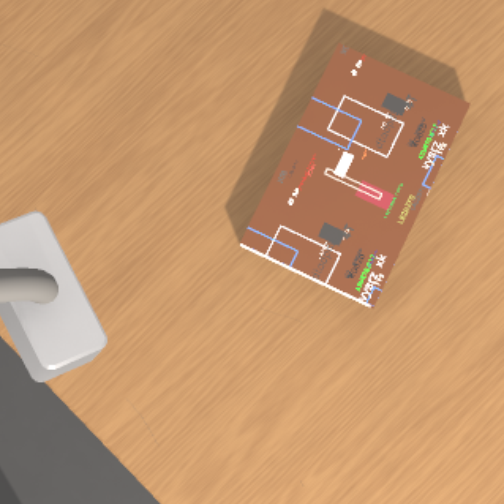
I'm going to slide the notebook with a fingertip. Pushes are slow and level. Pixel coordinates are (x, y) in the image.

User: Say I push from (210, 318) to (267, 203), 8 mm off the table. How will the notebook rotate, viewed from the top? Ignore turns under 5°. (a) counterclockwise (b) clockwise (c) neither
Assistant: b
